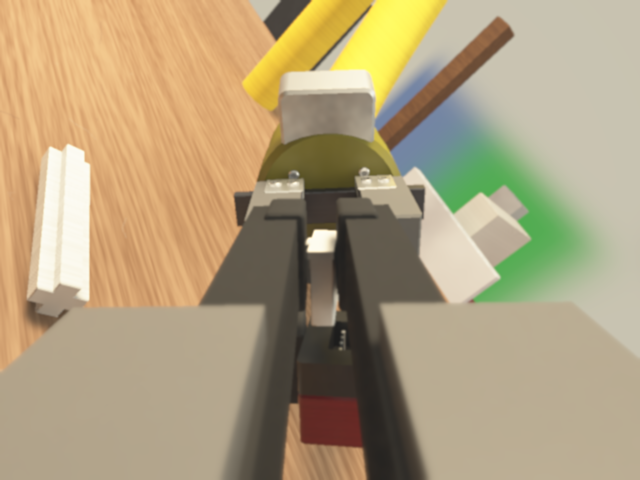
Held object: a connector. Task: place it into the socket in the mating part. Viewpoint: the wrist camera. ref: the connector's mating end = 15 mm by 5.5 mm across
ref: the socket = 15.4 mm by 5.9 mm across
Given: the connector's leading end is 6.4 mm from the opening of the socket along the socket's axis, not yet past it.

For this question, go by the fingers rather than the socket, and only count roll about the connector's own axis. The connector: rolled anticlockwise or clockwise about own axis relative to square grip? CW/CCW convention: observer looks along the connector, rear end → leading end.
clockwise

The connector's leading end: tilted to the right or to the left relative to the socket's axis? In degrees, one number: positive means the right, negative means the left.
0
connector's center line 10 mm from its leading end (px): (324, 276)

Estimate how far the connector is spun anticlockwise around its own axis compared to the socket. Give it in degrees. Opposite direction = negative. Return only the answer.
2
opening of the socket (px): (342, 334)
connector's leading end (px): (325, 312)
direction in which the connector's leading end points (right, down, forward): [0.02, 0.95, 0.30]
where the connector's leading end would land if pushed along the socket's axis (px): (325, 334)
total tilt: 1°
